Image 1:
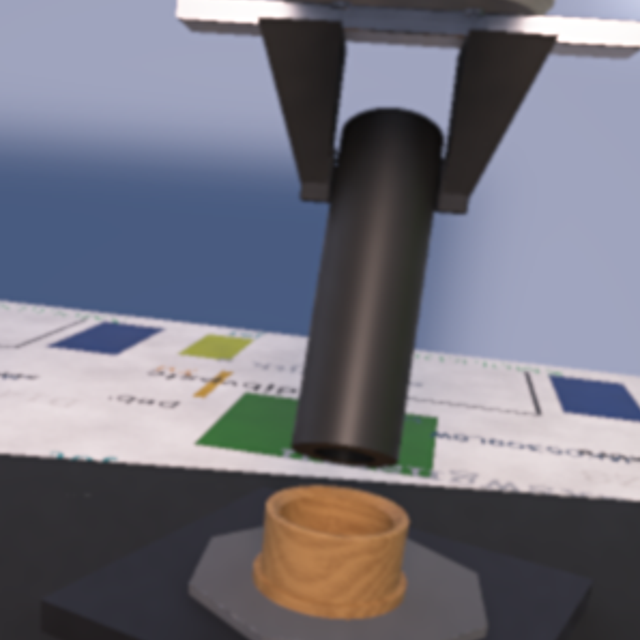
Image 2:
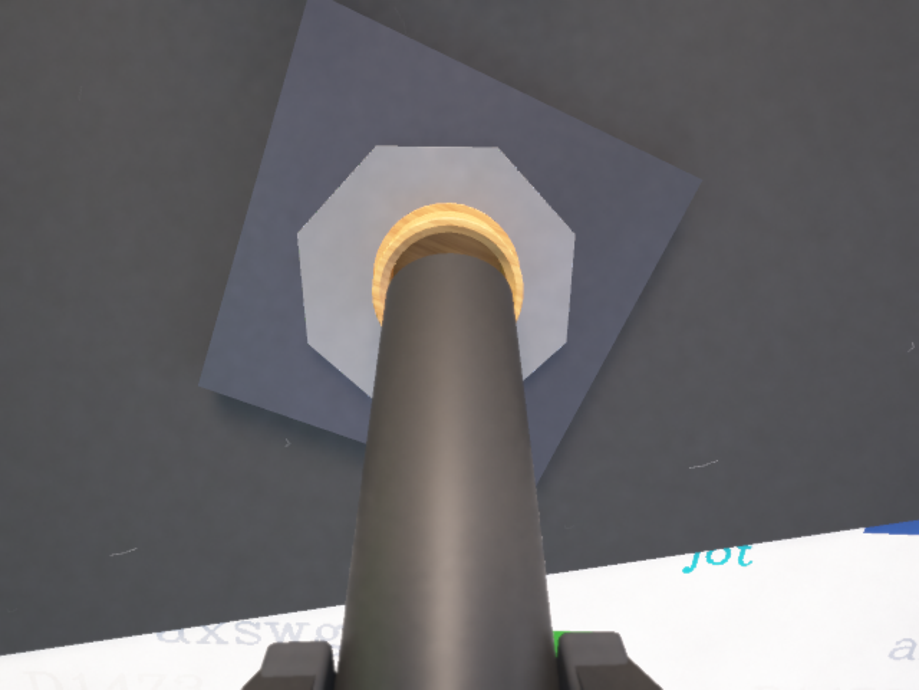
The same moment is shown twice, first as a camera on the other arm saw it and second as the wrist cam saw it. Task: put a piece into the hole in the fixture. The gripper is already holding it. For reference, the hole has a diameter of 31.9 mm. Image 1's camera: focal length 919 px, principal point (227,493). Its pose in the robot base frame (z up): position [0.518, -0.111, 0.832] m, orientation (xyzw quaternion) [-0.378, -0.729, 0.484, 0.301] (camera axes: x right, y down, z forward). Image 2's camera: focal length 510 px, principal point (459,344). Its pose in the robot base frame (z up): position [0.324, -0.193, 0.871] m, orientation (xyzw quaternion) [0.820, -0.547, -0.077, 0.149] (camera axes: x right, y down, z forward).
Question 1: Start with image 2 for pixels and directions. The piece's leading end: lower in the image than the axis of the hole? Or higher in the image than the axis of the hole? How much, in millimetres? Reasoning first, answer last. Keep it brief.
Leading end at (449,304), hole at (448,295)
Gap along the axis ≈ 16.6 mm
Pushed straight in, it lands at (448,288)
Its miss has a component of 6.7 px toward the top of the picture
Scale that way ≈ 3.75 px/mm
Offset = 6.7 / 3.75 = 1.8 mm
Final answer: higher, 1.8 mm

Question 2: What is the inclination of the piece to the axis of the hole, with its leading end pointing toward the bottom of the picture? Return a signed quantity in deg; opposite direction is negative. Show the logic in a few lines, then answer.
Leading end at (449,304)
50 mm back along its center line: (448,513)
If it were straight, that would be at (456,397)
The difference has a component of 137.3 px toward the bottom of the picture
At about 5.78 px/mm, that's 137.3 / 5.78 = 23.8 mm
Its rear end leans asin(23.8 / 50) = 28° that way, so its leading end points toward the top of the picture
Final answer: -28

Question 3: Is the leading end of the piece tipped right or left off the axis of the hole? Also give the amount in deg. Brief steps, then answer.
Leading end at (449,304)
50 mm back along its center line: (448,513)
If it were straight, that would be at (456,397)
The difference has a component of 7.5 px left
At about 6.64 px/mm, that's 7.5 / 6.64 = 1.1 mm
Its rear end leans asin(1.1 / 50) = 1° that way, so its leading end points right
Final answer: right, 1°
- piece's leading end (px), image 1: (343,455)
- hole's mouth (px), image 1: (337,510)
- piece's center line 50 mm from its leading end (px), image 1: (370,280)
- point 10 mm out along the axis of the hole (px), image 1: (341,476)
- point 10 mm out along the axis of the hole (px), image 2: (448,304)
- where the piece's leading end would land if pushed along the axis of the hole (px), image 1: (336,512)

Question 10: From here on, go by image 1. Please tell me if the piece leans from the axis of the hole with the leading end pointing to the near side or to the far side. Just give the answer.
near side

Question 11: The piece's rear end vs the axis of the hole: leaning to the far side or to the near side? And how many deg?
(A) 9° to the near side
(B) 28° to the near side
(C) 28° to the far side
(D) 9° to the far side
C

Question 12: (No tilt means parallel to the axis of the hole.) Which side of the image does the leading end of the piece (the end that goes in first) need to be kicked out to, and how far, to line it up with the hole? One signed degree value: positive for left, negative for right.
-2°

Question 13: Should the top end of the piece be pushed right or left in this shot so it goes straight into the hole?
Left.
